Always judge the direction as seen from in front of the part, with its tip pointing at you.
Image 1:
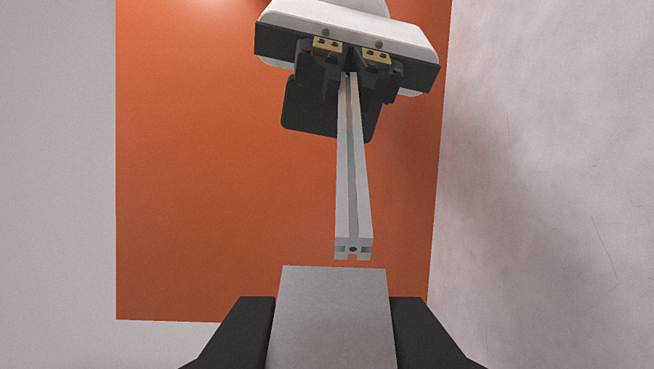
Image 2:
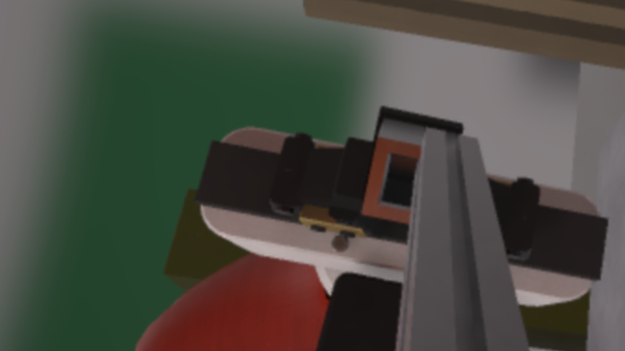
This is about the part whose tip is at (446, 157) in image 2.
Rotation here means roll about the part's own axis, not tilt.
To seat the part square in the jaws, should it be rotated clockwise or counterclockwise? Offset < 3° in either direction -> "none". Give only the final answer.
clockwise

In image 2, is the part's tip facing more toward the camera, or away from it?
away
